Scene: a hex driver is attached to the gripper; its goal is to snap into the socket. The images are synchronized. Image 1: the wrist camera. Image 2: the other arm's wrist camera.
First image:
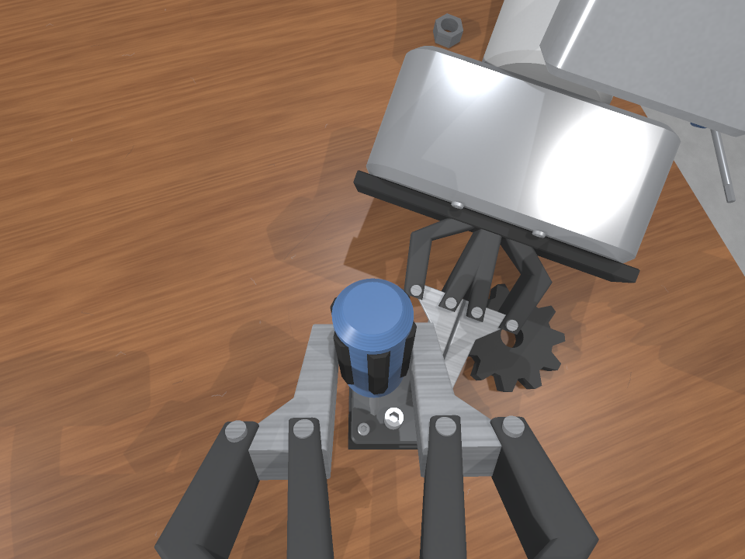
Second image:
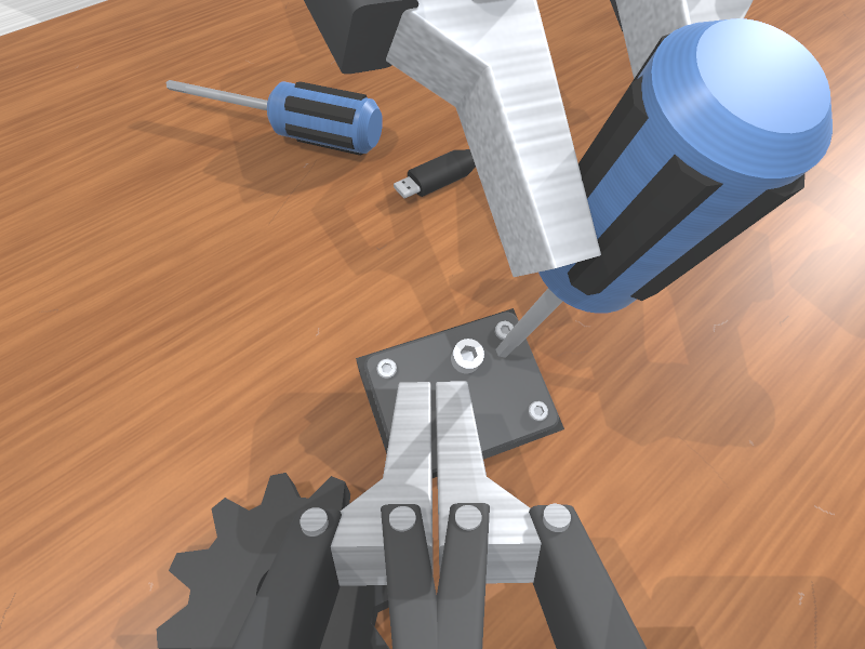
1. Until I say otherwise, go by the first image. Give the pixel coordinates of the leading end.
[374, 411]

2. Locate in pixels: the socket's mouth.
[394, 416]

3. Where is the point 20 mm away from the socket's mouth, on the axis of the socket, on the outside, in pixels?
[399, 404]

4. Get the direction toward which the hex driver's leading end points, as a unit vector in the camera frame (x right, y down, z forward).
[0.01, 0.54, 0.84]

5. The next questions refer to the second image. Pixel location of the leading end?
[502, 351]

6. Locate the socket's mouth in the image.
[468, 353]

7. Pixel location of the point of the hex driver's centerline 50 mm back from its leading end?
[578, 270]

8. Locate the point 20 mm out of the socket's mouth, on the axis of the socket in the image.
[482, 330]

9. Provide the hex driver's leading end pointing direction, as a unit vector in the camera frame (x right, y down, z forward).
[-0.15, 0.34, 0.93]

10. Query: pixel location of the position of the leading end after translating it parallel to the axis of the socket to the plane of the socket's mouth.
[502, 351]

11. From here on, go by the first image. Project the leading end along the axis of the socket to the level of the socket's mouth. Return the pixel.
[374, 411]

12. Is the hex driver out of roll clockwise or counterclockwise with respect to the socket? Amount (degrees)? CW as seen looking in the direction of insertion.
0°

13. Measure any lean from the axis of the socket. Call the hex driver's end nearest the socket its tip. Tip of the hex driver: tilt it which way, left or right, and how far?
4° to the left

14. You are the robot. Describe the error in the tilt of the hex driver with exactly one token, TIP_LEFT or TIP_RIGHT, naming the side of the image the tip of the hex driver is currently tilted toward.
TIP_RIGHT

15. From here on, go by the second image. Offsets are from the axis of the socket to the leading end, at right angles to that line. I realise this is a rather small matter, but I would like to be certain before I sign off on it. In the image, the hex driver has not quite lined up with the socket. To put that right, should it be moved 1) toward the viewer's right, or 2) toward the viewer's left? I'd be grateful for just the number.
2

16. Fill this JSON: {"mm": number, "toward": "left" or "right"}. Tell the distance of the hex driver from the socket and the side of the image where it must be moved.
{"mm": 9.0, "toward": "left"}

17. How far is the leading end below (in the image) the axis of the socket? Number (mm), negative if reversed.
-0.8

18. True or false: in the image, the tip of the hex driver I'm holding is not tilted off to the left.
False

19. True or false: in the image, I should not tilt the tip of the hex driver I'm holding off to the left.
True
